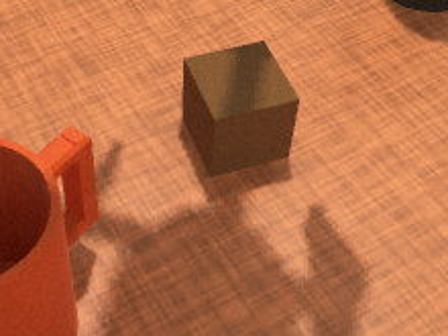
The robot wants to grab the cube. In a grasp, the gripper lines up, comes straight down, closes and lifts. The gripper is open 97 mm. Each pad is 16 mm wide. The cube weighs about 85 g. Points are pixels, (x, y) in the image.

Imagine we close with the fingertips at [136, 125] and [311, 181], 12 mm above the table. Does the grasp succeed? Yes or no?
No
